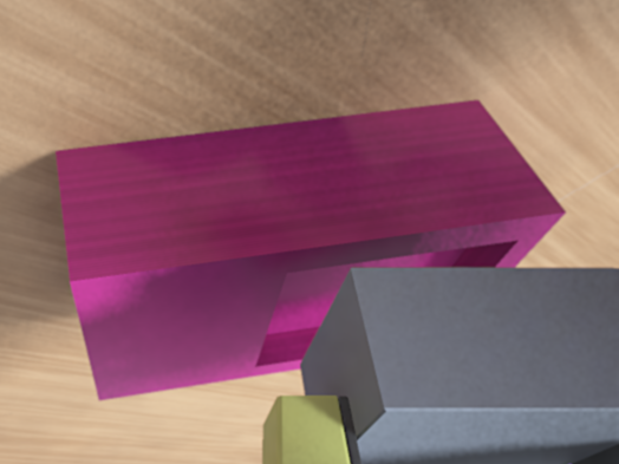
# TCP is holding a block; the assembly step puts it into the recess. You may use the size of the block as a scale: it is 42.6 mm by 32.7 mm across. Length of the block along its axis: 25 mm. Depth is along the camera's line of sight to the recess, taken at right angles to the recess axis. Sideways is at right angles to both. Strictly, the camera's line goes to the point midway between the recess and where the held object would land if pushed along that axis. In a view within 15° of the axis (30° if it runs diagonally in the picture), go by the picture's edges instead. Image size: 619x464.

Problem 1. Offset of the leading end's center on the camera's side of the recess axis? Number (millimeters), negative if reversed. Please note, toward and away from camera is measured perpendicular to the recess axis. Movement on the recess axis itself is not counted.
+17
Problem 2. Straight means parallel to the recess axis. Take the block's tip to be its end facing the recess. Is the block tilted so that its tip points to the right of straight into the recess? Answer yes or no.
yes
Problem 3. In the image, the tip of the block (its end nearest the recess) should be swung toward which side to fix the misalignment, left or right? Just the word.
left
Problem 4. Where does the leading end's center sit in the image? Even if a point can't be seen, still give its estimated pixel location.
(435, 321)
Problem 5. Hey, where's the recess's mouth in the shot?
(370, 311)
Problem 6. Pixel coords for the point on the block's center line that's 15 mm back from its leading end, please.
(458, 394)
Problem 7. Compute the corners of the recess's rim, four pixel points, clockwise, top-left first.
(287, 273), (519, 240), (431, 339), (255, 367)
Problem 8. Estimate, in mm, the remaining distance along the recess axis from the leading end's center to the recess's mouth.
16 mm
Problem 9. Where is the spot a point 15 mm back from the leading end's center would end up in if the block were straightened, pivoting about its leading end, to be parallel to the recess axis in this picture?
(472, 393)
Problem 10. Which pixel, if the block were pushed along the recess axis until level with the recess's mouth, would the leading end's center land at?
(400, 256)
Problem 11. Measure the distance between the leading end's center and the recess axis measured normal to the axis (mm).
20
